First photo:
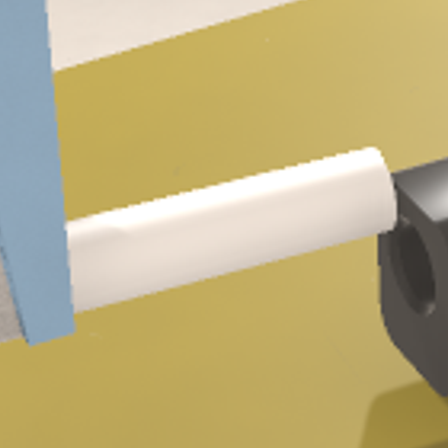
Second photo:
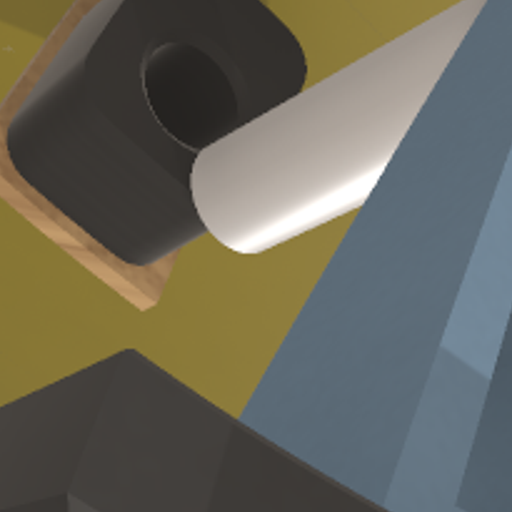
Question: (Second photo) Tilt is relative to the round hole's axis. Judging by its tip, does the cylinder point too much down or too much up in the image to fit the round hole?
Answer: up
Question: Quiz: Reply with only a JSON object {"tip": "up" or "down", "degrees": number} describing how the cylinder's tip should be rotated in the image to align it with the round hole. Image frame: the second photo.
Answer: {"tip": "down", "degrees": 2}
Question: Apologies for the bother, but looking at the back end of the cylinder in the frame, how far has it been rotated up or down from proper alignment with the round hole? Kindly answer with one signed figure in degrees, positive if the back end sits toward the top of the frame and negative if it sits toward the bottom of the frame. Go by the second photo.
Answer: -2°
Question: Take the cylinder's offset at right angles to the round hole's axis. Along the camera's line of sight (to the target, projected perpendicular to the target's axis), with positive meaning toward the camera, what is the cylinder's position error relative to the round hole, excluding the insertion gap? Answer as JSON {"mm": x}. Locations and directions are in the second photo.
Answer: {"mm": 5.9}
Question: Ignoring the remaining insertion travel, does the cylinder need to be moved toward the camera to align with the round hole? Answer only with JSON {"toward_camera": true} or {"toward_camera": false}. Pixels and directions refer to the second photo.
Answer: {"toward_camera": false}
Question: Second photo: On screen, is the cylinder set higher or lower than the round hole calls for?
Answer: lower
